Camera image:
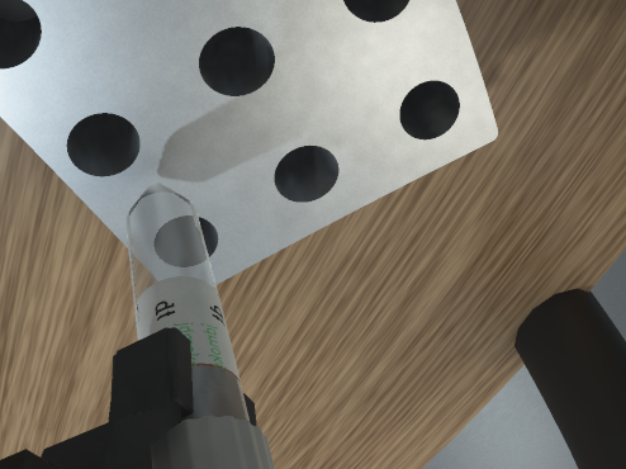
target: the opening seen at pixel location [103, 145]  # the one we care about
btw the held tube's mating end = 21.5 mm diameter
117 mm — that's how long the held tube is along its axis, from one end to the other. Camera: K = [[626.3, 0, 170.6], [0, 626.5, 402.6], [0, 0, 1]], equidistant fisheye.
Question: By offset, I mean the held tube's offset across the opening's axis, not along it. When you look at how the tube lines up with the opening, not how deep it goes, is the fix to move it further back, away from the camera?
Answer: No
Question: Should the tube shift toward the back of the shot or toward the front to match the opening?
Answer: Toward the front
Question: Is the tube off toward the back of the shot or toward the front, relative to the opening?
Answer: Toward the back
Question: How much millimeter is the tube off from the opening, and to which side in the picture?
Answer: 14.7 mm to the right
